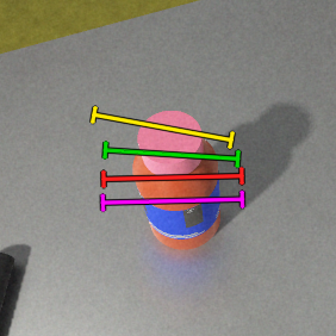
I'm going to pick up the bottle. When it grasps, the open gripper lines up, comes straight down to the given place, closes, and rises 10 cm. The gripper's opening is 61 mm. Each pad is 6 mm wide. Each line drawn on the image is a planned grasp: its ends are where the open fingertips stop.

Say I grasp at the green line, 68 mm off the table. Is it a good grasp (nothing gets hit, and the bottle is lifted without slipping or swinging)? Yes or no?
Yes
